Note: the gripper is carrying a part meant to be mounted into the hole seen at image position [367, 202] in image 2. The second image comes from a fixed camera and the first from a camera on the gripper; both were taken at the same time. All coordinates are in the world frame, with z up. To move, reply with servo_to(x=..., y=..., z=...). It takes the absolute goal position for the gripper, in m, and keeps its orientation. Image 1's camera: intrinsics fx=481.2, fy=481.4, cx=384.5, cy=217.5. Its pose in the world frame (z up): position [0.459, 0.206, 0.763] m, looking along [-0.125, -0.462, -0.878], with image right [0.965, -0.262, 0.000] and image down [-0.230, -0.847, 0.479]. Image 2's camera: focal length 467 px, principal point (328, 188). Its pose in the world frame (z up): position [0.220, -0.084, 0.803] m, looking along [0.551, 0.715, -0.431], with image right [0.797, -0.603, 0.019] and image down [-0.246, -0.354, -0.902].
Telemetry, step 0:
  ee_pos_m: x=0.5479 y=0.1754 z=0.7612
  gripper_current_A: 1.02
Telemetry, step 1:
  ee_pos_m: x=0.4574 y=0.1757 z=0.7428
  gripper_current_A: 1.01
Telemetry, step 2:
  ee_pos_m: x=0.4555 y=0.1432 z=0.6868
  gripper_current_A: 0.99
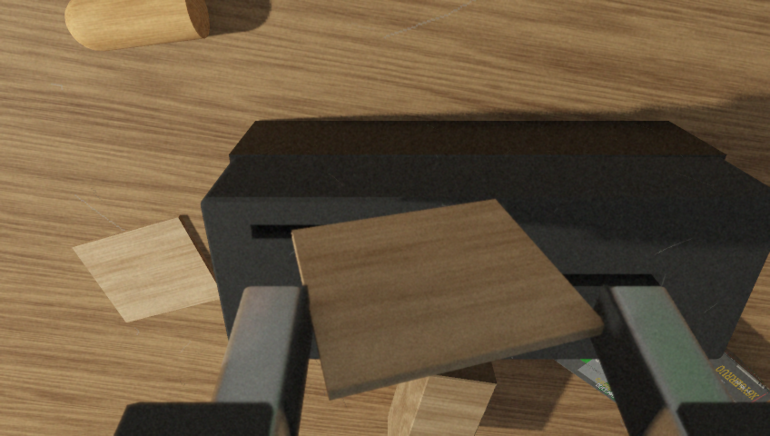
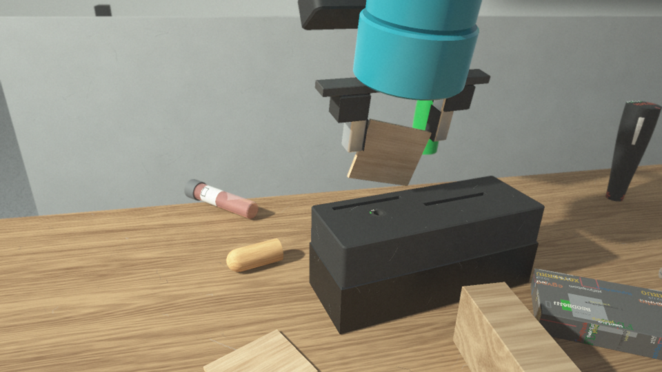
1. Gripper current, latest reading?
0.99 A
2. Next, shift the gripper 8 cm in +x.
servo_to(x=0.5355, y=0.1432, z=0.6868)
